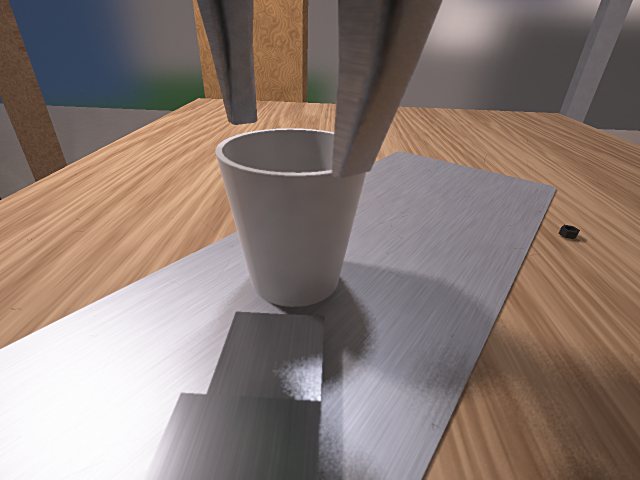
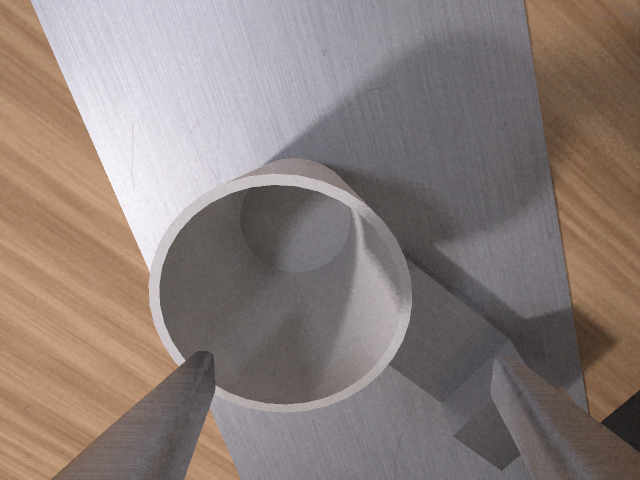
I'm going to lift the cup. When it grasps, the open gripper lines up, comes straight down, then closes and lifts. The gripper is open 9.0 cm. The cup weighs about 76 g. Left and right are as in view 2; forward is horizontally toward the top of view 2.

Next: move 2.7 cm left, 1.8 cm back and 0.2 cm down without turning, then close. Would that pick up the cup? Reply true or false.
false

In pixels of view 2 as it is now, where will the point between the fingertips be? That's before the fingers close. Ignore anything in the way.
(271, 414)

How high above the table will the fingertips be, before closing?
10.2 cm

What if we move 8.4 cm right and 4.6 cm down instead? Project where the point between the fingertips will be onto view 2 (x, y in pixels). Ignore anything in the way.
(556, 309)

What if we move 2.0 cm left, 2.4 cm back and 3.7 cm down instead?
(297, 372)
